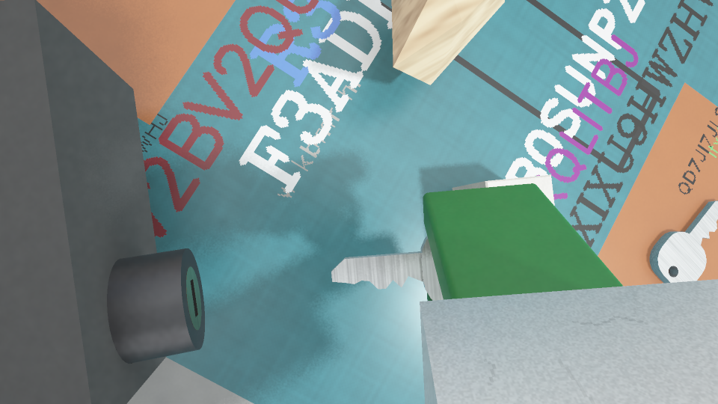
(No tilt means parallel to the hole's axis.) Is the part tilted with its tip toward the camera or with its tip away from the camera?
It's tilted 13° with its tip away from the camera.
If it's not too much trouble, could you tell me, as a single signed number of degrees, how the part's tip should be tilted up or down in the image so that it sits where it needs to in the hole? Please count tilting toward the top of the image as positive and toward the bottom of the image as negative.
-5°
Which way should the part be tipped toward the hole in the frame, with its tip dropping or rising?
dropping
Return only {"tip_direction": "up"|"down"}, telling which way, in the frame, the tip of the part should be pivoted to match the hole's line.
{"tip_direction": "down"}
